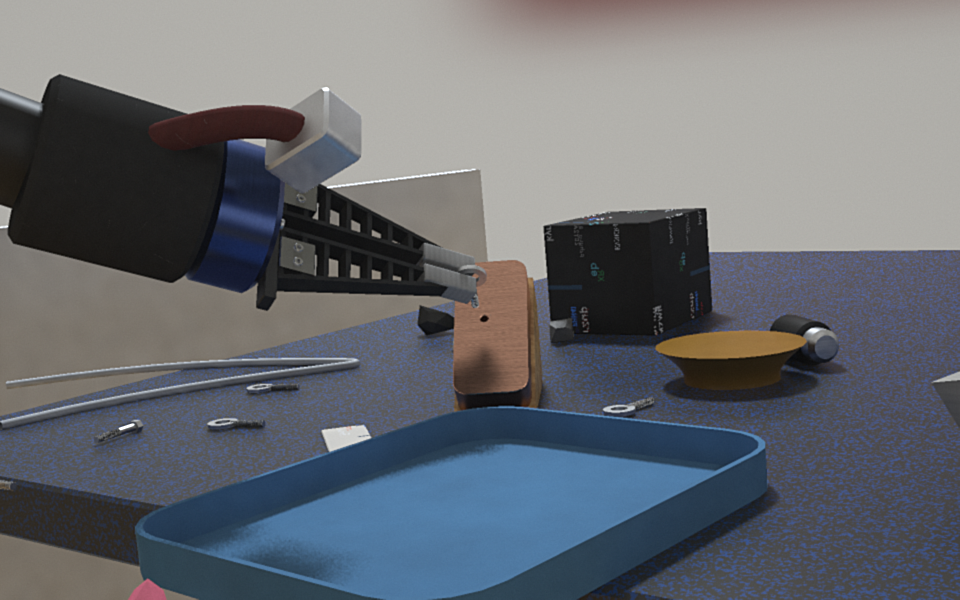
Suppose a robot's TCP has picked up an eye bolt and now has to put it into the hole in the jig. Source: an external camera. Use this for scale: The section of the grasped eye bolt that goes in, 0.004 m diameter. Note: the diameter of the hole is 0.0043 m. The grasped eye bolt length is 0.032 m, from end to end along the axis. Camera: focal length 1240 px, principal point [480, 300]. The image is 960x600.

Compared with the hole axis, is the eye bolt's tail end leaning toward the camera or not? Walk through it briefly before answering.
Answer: Tip at [475, 305]
30 mm back along its center line: [469, 269]
If it were straight, that would be at [467, 268]
The difference has a component of 1.6 px toward the camera
At about 1.58 px/mm, that's 1.6 / 1.58 = 1.0 mm
Its tail end leans asin(1.0 / 30) = 2° that way, so its tip points away from the camera
Answer: Yes
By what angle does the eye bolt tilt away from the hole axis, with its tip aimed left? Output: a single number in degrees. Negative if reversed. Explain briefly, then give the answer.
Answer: Tip at [475, 305]
30 mm back along its center line: [469, 269]
If it were straight, that would be at [467, 268]
The difference has a component of 2.1 px right
At about 2.05 px/mm, that's 2.1 / 2.05 = 1.0 mm
Its tail end leans asin(1.0 / 30) = 2° that way, so its tip points left
Answer: 2
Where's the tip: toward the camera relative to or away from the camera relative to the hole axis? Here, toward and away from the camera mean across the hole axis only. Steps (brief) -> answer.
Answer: Tip at [475, 305], hole at [484, 318]
Gap along the axis ≈ 19.5 mm
Pushed straight in, it lands at [479, 327]
Its miss has a component of 8.0 px toward the camera
Scale that way ≈ 1.53 px/mm
Offset = 8.0 / 1.53 = 5.2 mm
Answer: Toward
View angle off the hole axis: 37 degrees
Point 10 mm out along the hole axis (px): [481, 307]
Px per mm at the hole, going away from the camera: 1.5
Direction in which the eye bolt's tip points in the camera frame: [0.09, 0.58, 0.81]
